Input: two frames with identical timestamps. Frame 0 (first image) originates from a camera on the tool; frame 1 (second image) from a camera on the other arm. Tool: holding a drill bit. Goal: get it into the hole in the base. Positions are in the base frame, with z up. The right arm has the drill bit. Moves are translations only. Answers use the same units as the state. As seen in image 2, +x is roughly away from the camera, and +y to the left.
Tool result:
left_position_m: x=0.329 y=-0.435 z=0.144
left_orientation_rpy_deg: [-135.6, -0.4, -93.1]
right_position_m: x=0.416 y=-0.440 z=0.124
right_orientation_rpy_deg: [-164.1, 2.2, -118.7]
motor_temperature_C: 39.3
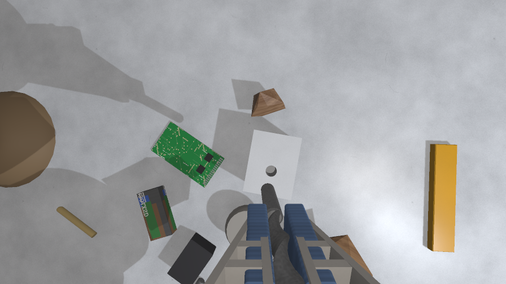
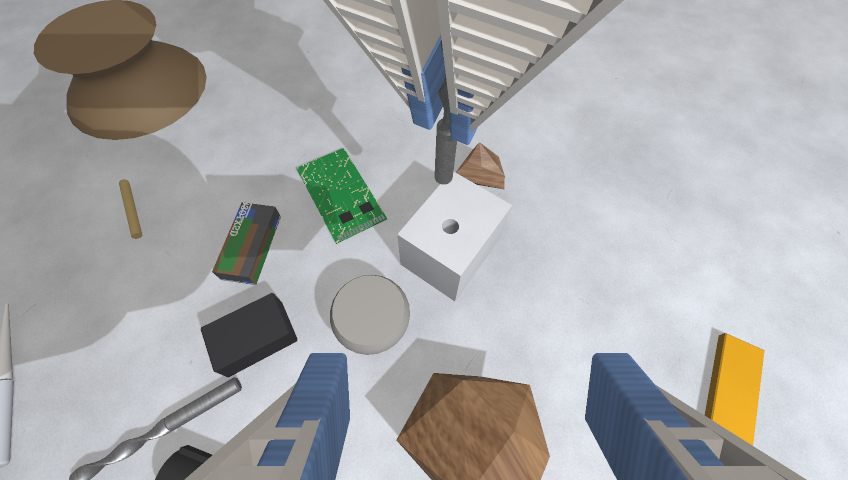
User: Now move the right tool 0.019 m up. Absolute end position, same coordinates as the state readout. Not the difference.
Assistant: x=0.416 y=-0.440 z=0.143
